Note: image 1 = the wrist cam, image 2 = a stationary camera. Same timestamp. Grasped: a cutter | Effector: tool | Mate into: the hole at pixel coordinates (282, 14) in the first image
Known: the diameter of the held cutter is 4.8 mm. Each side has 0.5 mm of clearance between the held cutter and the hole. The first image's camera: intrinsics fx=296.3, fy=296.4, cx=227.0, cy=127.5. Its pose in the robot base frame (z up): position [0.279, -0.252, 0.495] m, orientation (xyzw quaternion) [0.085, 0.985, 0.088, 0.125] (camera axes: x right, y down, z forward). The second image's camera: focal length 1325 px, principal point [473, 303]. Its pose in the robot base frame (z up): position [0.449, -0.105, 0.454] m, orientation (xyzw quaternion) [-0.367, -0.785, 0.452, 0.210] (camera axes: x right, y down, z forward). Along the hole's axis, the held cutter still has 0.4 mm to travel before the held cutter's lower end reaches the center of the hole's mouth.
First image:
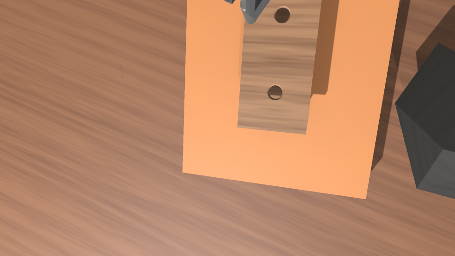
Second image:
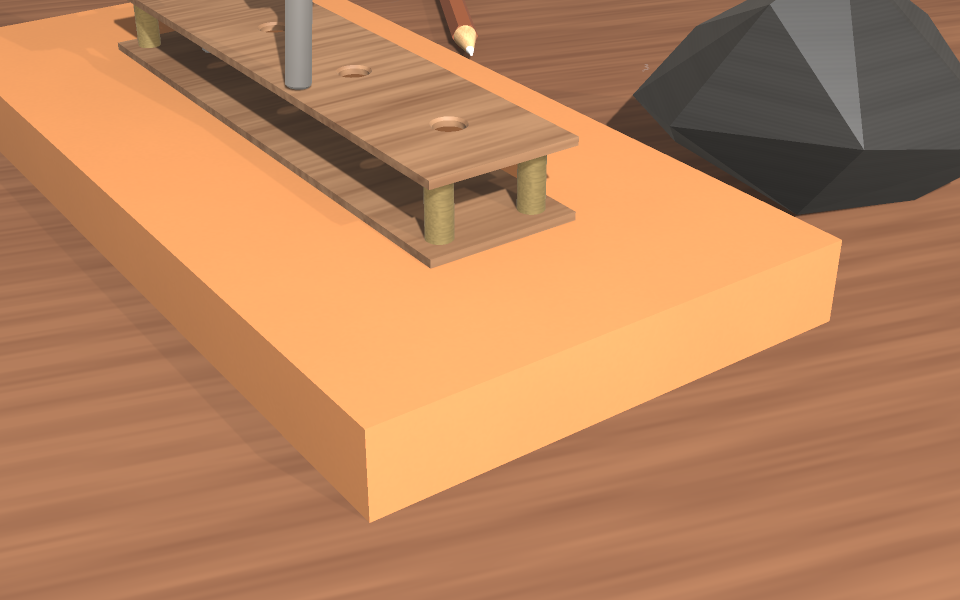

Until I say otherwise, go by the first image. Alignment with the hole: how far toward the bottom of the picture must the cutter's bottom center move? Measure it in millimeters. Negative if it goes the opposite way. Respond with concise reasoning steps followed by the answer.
Bottom at [251, 18], hole at [282, 14]
Gap along the axis ≈ 0.4 mm
Pushed straight in, it lands at [251, 18]
Its miss has a component of 2.6 px toward the bottom of the picture
Scale that way ≈ 2.57 px/mm
Offset = 2.6 / 2.57 = 1.0 mm
Answer: -1.0

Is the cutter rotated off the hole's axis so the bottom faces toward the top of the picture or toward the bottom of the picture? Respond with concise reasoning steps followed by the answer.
Bottom at [251, 18]
20 mm back along its center line: [247, 7]
If it were straight, that would be at [242, 9]
The difference has a component of 1.7 px toward the top of the picture
At about 3.03 px/mm, that's 1.7 / 3.03 = 0.6 mm
Its tail end leans asin(0.6 / 20) = 2° that way, so its bottom points toward the bottom of the picture
Answer: down

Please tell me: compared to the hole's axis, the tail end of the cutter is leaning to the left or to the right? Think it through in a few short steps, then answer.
Bottom at [251, 18]
20 mm back along its center line: [247, 7]
If it were straight, that would be at [242, 9]
The difference has a component of 5.7 px to the right
At about 2.82 px/mm, that's 5.7 / 2.82 = 2.0 mm
Its tail end leans asin(2.0 / 20) = 6° that way, so its bottom points to the left
Answer: right
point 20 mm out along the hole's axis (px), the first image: [279, 4]
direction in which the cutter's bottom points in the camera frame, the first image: [0.13, -0.17, 0.98]
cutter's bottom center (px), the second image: [298, 86]
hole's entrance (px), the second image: [353, 71]
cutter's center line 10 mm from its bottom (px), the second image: [298, 31]
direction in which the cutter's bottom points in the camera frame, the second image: [-0.06, 0.90, 0.43]
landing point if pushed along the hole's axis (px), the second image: [298, 88]
